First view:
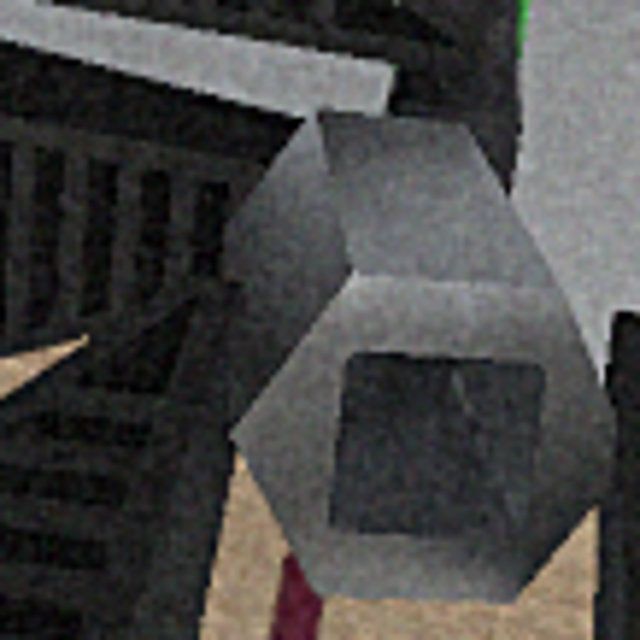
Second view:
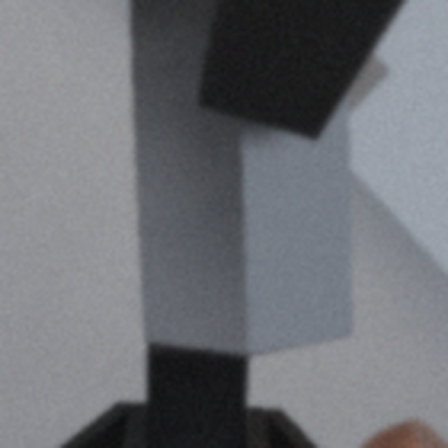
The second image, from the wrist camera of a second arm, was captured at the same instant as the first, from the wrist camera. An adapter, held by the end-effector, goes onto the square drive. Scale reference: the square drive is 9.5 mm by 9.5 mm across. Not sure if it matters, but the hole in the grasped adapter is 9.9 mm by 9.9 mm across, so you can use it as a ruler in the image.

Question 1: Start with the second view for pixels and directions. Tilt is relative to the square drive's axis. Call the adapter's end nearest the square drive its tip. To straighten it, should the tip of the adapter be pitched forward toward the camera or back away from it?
The tip should be pitched back away from the camera.

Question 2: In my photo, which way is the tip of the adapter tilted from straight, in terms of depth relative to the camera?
Toward the camera

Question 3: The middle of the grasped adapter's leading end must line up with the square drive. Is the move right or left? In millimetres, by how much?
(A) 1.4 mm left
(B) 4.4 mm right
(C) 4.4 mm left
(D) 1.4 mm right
C

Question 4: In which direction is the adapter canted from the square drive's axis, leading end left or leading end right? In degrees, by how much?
right, 4.1 degrees

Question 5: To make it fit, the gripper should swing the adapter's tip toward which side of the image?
Left

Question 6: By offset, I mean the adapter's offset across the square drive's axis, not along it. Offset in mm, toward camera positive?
4.2 mm

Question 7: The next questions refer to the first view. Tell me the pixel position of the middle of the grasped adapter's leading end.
(374, 238)

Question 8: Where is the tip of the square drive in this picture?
(444, 174)

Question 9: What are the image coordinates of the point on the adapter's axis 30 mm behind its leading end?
(428, 423)

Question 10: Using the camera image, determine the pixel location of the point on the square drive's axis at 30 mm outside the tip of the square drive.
(423, 364)

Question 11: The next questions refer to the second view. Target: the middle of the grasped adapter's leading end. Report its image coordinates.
(248, 327)

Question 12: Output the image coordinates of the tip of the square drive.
(200, 334)

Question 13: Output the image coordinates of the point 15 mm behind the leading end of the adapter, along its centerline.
(242, 158)

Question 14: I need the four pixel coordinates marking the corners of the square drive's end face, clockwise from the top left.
(156, 313), (250, 318), (250, 357), (145, 352)

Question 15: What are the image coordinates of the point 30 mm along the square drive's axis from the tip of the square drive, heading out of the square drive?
(210, 11)

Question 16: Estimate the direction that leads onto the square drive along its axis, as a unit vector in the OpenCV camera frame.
[-0.04, 0.96, 0.29]

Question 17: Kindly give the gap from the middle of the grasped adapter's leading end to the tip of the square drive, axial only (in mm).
2.7 mm

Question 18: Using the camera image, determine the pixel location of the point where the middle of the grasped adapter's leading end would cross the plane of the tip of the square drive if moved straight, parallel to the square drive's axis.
(247, 354)

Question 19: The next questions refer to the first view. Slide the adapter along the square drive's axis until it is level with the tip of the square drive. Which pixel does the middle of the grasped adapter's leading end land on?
(377, 224)
